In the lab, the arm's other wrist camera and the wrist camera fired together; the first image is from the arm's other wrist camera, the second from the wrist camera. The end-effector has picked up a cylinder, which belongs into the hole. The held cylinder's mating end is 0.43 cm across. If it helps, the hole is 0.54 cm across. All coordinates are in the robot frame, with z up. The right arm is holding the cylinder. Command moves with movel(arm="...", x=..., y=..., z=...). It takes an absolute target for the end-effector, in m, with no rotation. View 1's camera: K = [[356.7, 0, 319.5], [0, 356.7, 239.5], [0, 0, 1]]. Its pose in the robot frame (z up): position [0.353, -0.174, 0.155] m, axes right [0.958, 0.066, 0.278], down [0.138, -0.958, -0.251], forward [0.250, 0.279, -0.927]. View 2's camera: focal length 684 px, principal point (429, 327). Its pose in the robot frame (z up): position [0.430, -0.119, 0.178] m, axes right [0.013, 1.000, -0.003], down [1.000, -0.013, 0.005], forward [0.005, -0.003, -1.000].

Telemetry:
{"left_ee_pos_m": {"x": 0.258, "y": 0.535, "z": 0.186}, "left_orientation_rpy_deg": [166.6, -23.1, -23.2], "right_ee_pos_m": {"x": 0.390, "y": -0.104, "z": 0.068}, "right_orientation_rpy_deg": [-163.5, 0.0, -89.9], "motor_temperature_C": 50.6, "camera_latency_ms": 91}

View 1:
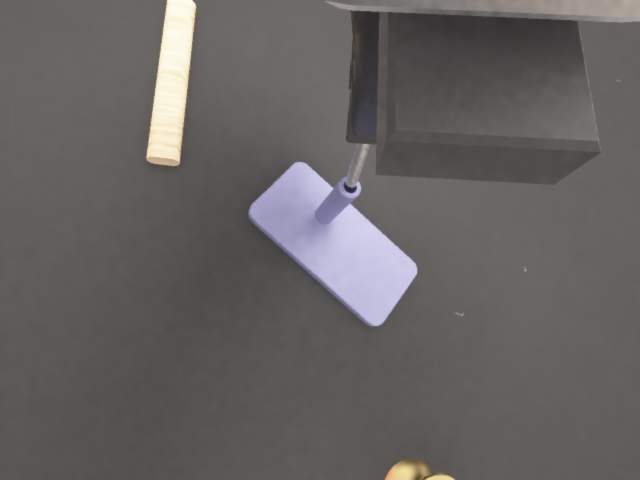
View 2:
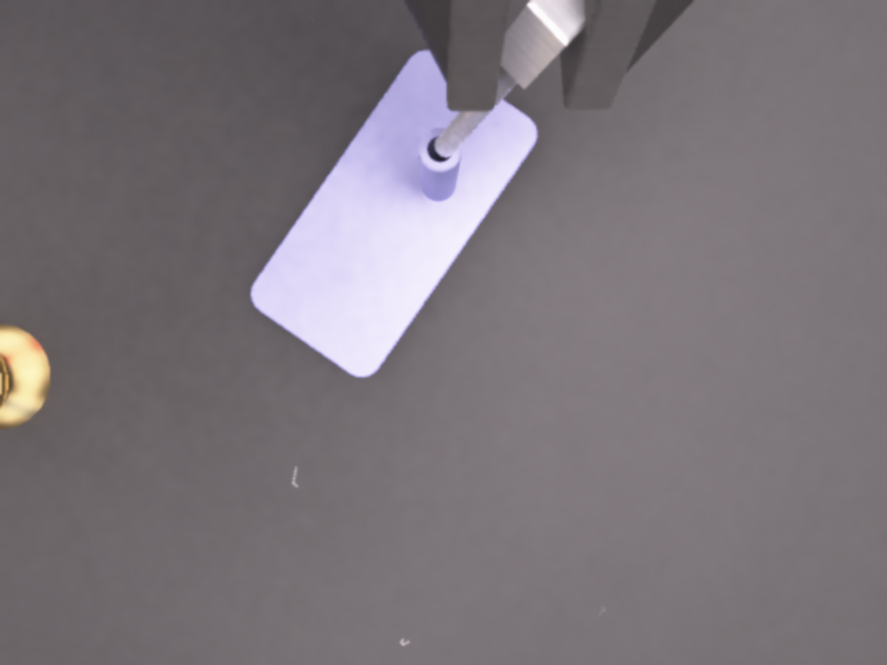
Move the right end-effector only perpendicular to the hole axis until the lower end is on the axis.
movel(arm="right", x=0.390, y=-0.105, z=0.068)
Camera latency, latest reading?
91 ms
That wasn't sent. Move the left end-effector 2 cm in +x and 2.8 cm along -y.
movel(arm="left", x=0.278, y=0.507, z=0.186)
